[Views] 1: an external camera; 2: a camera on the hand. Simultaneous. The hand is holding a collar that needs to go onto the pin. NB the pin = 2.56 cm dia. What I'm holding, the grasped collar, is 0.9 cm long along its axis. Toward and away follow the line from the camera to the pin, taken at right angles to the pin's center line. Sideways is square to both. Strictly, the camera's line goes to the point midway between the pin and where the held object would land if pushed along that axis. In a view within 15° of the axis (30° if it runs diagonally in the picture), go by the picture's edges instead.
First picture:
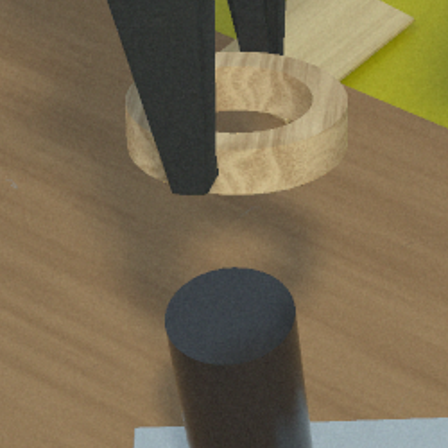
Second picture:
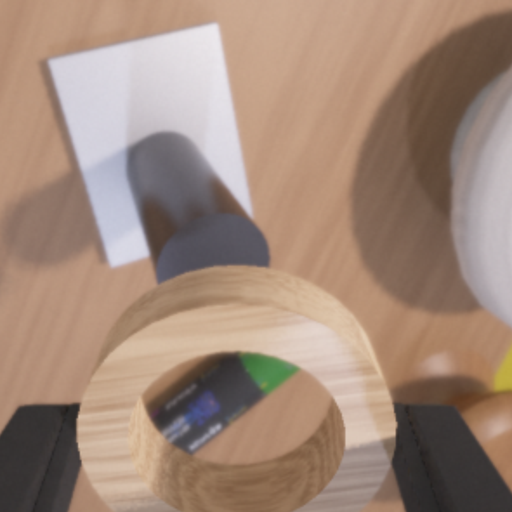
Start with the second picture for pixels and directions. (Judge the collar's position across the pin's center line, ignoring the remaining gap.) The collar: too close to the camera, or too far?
Too close
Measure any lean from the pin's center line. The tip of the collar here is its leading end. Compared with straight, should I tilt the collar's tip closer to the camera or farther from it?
Closer to the camera.
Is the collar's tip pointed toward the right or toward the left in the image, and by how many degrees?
Toward the right, 15°
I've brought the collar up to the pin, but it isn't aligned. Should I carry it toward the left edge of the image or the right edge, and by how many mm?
The right edge, 5.3 mm
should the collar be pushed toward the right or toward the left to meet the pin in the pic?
toward the right
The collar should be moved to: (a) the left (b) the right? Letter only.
b
